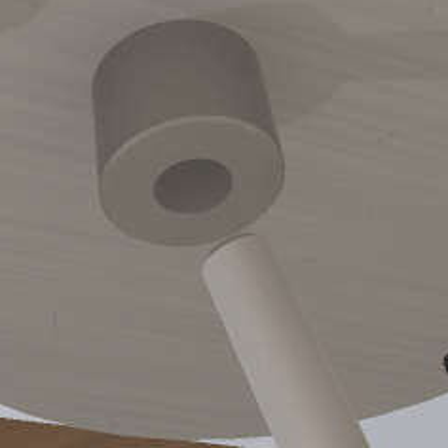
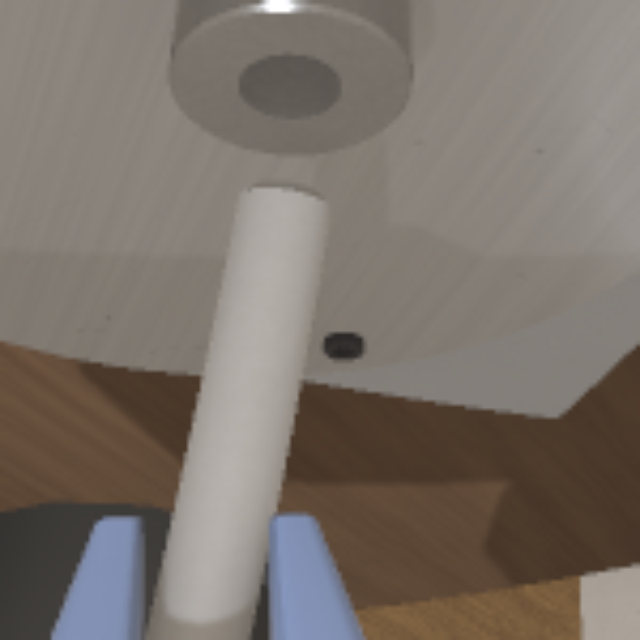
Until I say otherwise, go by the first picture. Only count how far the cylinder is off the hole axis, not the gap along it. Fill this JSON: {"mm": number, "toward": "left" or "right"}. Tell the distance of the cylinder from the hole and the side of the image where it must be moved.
{"mm": 2.6, "toward": "left"}

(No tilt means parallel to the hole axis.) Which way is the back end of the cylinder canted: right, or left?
It's canted right.

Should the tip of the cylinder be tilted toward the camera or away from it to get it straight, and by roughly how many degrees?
Away from the camera, 11°

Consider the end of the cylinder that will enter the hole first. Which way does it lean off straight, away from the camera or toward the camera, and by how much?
Toward the camera, 11°

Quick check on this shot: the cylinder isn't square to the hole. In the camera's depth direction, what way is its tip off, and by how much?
Toward the camera, 11°
